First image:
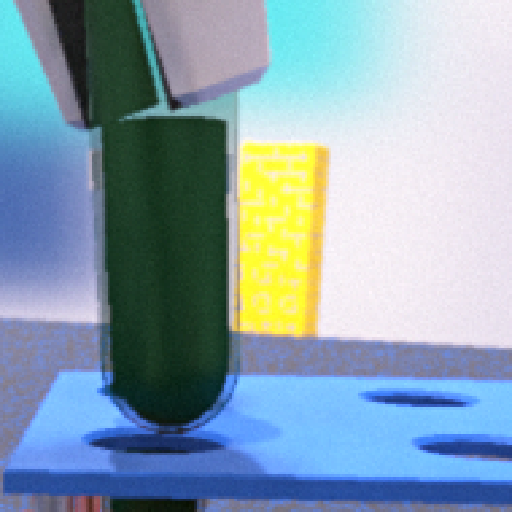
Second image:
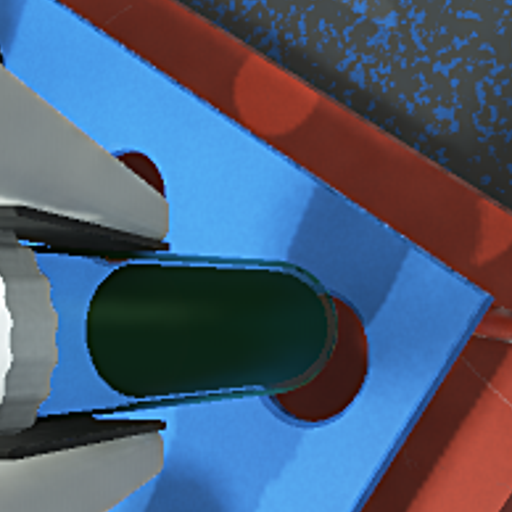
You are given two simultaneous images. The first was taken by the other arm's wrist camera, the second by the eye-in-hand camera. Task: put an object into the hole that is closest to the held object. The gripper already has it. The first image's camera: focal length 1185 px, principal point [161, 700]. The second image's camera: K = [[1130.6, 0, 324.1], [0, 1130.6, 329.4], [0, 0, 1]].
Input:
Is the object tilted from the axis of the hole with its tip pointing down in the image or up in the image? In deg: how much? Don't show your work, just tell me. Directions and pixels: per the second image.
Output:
6 deg up
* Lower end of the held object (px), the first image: [172, 432]
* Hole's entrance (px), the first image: [156, 439]
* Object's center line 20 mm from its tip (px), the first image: [168, 272]
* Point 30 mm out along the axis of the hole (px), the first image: [161, 200]
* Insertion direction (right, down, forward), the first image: [-0.02, 0.92, 0.38]
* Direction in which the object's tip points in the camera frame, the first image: [0.03, 0.95, 0.30]
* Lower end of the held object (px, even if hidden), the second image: [305, 325]
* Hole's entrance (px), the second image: [308, 356]
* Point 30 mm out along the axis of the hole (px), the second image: [179, 341]
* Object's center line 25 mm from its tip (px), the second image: [199, 329]
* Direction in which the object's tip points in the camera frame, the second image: [0.51, -0.02, 0.86]
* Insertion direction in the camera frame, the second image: [0.51, 0.08, 0.86]
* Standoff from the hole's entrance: 1.6 mm
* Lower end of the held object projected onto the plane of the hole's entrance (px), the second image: [311, 326]
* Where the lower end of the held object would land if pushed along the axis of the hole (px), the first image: [172, 445]
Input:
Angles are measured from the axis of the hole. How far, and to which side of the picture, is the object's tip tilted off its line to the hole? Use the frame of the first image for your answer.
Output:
3° to the right
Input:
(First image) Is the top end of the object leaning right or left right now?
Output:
Left
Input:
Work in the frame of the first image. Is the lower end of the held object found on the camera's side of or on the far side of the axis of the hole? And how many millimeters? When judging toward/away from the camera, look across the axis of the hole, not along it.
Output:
3.8 mm to the camera's side
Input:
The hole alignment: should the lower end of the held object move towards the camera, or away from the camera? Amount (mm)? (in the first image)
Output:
3.8 mm away
